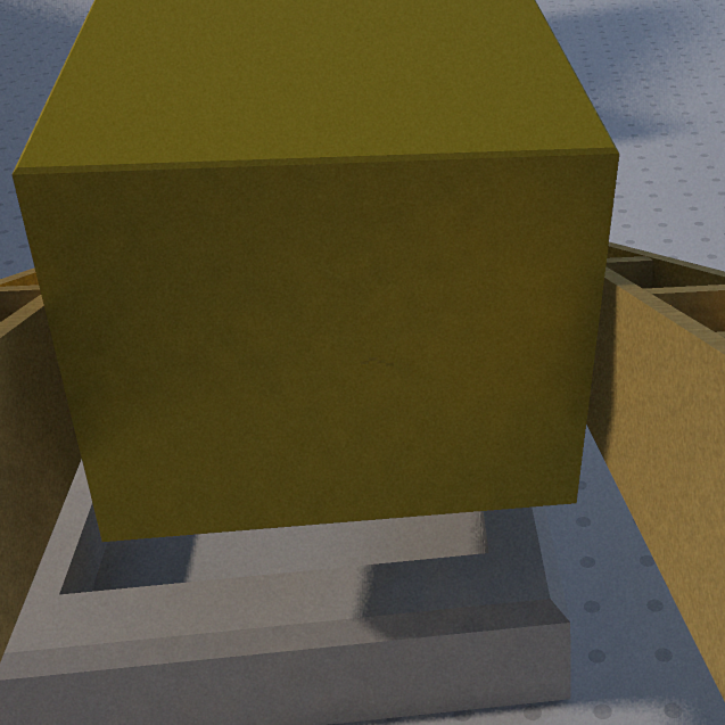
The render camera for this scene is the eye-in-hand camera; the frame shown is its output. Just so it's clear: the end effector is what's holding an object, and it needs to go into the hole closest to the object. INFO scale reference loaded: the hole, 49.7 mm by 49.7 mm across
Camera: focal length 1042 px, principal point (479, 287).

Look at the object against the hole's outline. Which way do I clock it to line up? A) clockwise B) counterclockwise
A
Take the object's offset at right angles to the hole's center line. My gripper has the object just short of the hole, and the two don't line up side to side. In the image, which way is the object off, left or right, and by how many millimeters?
Right, 7 mm
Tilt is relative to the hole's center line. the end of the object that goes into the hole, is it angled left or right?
left
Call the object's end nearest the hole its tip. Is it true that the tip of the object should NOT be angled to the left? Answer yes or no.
yes
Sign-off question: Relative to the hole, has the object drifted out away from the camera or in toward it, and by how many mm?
In toward the camera, 9 mm
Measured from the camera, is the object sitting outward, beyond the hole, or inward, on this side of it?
Inward
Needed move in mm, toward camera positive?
-9 mm
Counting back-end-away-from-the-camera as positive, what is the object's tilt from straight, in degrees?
-7 degrees
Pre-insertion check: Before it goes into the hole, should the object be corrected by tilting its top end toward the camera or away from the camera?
Its top end should be tilted 7° away from the camera.
